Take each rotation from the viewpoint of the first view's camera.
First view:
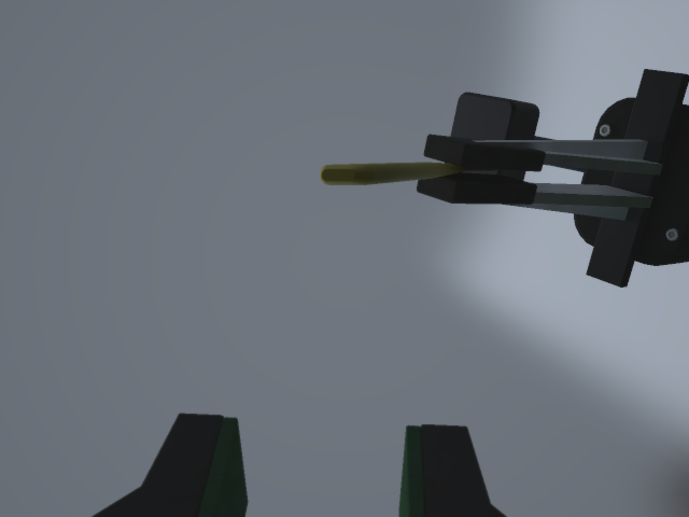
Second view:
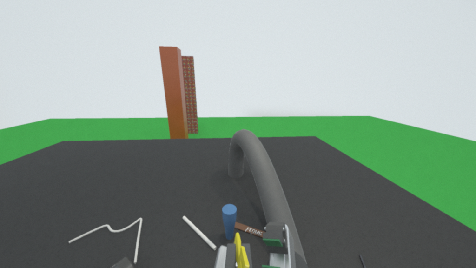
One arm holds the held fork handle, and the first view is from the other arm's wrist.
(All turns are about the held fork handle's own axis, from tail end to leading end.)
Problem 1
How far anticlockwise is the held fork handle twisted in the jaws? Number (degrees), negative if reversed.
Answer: 12.7

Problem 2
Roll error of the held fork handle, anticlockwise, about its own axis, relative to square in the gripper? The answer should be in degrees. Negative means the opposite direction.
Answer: 12.7
